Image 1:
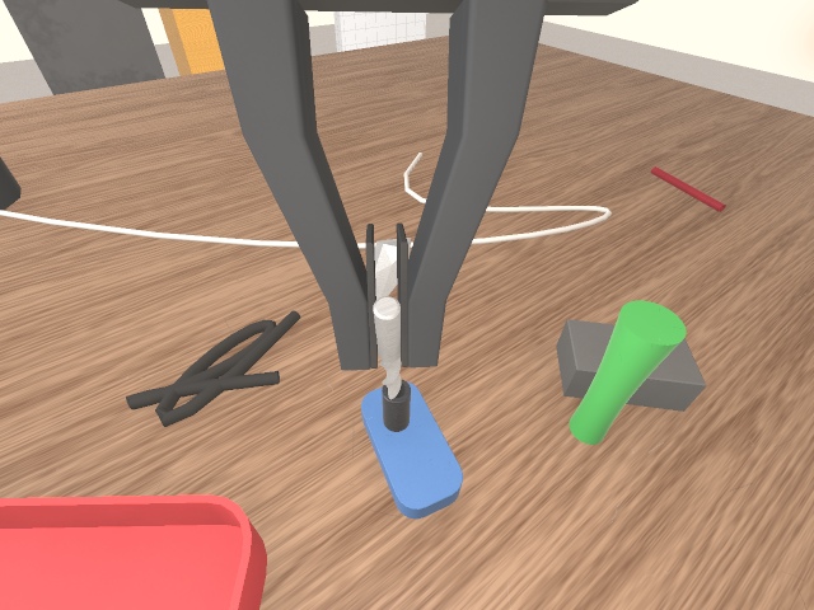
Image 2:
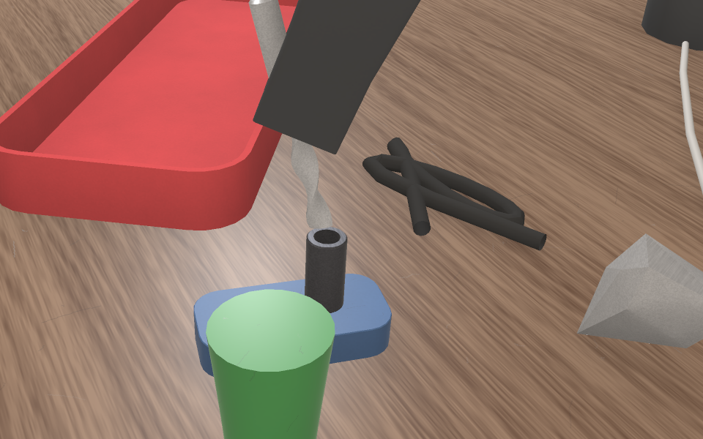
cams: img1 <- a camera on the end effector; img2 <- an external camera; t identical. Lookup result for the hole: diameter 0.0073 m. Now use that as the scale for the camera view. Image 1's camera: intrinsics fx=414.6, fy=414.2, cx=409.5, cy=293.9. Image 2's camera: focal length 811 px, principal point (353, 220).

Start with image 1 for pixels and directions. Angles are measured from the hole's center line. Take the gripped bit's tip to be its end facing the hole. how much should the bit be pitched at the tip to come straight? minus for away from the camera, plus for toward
+15°
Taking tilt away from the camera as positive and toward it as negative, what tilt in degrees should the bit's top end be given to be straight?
+15°
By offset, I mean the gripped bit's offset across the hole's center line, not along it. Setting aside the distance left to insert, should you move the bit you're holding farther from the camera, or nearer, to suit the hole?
Farther
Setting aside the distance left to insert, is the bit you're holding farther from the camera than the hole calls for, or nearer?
Nearer
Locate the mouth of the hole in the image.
(396, 389)
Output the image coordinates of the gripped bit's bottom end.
(392, 390)
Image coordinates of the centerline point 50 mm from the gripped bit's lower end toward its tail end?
(388, 330)
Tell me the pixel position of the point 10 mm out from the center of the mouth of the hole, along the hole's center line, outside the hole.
(396, 374)
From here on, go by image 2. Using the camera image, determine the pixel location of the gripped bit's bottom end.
(320, 225)
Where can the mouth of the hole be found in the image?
(327, 236)
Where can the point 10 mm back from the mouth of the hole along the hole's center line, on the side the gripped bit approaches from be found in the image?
(328, 205)
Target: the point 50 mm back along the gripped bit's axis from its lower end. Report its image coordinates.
(276, 51)
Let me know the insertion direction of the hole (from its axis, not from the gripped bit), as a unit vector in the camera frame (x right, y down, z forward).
[-0.06, 0.85, 0.53]
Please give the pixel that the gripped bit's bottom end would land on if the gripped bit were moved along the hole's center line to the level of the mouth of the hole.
(320, 232)
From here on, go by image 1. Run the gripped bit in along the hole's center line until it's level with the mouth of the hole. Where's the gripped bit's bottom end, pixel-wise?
(392, 394)
